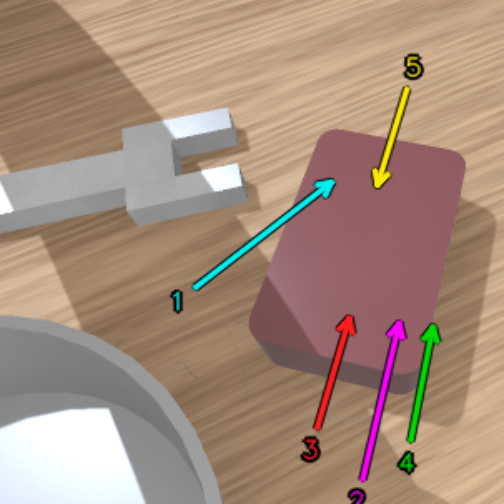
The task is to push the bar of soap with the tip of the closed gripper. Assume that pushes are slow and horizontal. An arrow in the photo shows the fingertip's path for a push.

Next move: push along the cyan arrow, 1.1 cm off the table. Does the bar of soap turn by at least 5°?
Yes
